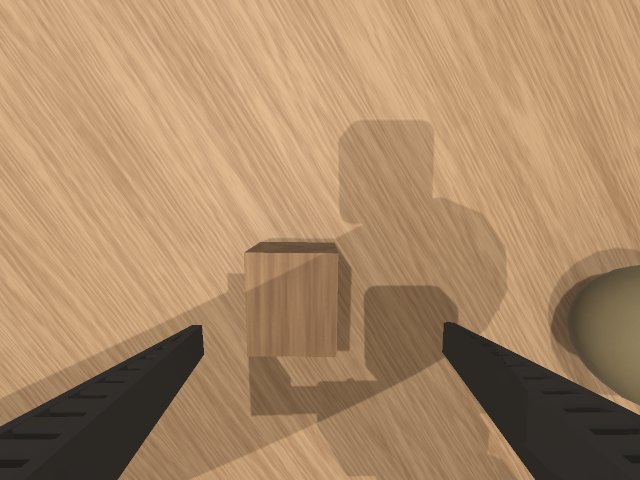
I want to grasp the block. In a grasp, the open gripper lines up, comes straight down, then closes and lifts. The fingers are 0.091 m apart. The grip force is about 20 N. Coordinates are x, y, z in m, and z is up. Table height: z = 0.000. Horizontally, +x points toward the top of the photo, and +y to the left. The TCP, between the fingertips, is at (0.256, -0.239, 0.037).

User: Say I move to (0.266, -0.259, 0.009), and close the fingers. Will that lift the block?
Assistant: No.

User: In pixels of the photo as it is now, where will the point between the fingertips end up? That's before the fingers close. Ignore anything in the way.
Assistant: (365, 290)

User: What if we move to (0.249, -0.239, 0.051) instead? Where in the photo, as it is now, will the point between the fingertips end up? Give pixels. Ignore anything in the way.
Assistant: (322, 380)

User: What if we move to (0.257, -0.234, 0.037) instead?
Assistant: (310, 336)
